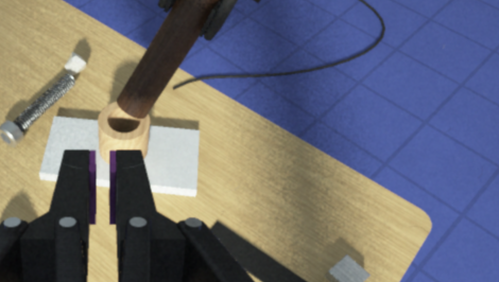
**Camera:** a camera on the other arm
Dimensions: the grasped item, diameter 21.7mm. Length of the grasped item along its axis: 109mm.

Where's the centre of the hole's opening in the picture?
(124, 120)

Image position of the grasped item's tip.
(131, 107)

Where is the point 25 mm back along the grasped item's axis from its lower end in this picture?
(151, 76)

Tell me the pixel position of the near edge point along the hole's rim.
(123, 133)

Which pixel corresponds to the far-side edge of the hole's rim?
(124, 107)

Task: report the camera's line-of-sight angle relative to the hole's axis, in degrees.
40

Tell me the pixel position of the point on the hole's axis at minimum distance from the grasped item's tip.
(124, 103)

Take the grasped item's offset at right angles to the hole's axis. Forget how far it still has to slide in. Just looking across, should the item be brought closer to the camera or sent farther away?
farther away

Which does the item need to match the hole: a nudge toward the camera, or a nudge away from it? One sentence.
It needs a nudge away from the camera.

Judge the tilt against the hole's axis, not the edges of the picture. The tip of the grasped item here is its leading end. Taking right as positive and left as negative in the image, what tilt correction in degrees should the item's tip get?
27°

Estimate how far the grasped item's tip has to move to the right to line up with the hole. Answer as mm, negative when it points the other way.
-4.8

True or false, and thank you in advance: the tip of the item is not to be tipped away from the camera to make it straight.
False

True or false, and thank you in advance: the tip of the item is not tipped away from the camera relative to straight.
True
